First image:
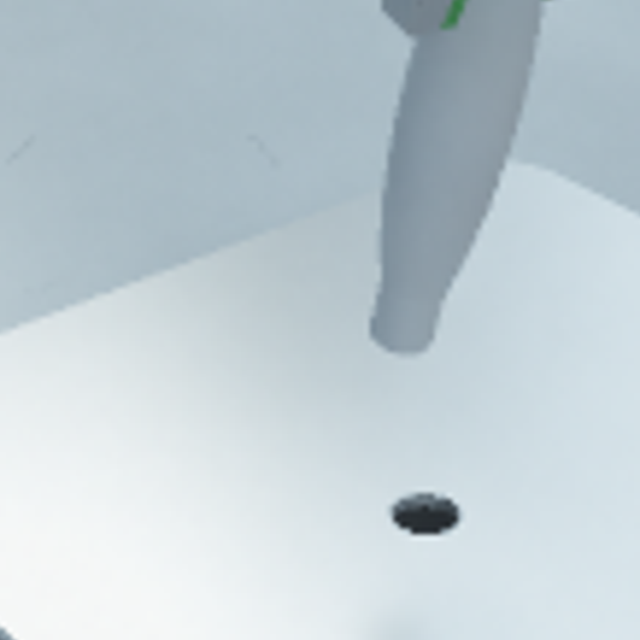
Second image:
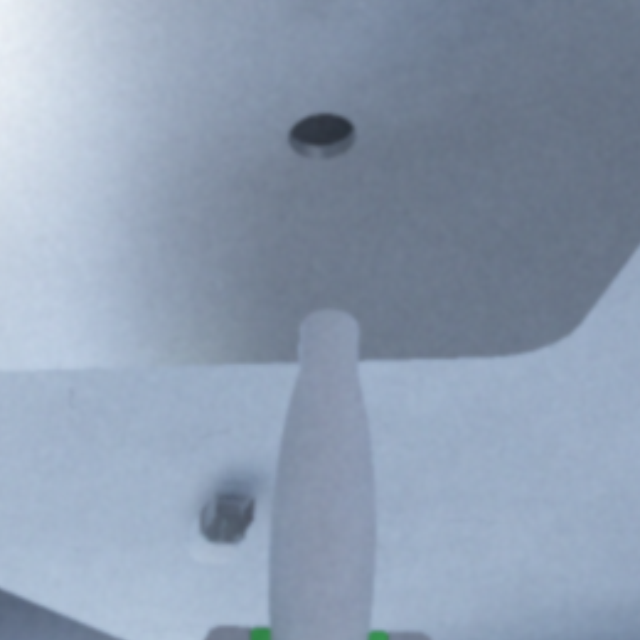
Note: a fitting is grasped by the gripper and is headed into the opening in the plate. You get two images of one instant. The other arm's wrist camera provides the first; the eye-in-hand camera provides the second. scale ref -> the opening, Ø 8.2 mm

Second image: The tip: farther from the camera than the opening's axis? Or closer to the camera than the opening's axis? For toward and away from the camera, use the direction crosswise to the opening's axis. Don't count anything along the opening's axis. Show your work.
The second image: tip at (329, 327), opening at (322, 137)
The first image: tip at (400, 335), opening at (425, 514)
Let g be the gap along the axis, d the offset away from the second image's camera, and s the offset to the right in the second image
s ≈ -0.1 mm
In the second image it looks 20.2 mm out along the axis: 0.82 g + 0.57 d = 20.2
In the first image it looks -3.6 mm across the axis (right is positive): -0.74 d - 0.67 s = -3.6
Solving: g = 21.2 mm, d = 5.0 mm
Final answer: Farther
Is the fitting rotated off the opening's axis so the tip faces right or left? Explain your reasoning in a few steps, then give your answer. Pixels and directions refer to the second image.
Tip at (329, 327)
30 mm back along its center line: (322, 553)
If it were straight, that would be at (340, 567)
The difference has a component of 16.8 px left
At about 8.5 px/mm, that's 16.8 / 8.5 = 2.0 mm
Its back end leans asin(2.0 / 30) = 4° that way, so its tip points right
Final answer: Right
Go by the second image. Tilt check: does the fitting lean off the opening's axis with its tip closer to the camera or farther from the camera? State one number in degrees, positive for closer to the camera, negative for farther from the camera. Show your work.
If it were straight, the fitting would be seen about 65° from end-on
It's seen about 54° from end-on
Its back end leans 65 - 54 = 11° closer to the camera, so its tip points farther from the camera
Final answer: -11
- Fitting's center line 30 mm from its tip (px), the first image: (462, 94)
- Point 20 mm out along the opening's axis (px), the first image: (432, 362)
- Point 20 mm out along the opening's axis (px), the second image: (329, 298)
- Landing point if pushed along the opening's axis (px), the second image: (322, 163)
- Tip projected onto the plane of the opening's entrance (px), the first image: (395, 496)
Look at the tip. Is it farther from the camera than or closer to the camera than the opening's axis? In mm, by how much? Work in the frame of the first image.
Farther, 3.4 mm
